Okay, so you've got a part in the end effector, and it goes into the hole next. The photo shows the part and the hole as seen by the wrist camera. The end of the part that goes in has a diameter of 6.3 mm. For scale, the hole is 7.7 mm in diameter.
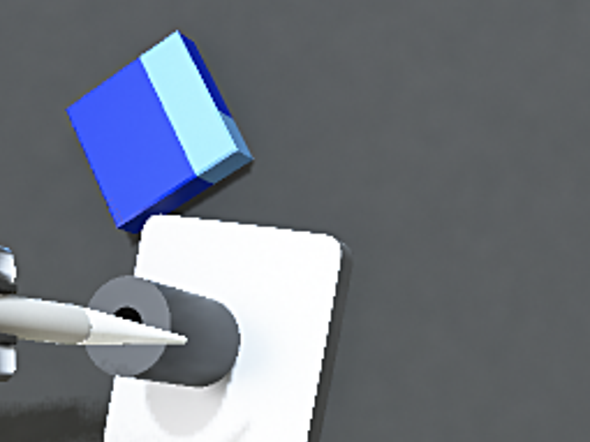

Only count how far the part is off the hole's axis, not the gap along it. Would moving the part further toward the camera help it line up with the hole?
No
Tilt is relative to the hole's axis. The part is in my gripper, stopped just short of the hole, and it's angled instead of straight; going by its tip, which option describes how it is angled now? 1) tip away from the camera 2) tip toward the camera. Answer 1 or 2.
2
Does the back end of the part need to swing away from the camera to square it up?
No
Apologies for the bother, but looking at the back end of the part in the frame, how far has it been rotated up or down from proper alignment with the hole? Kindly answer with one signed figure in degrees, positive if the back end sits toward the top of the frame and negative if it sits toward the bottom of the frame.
-3°
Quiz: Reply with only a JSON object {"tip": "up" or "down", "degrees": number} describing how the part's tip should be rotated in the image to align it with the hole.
{"tip": "down", "degrees": 3}
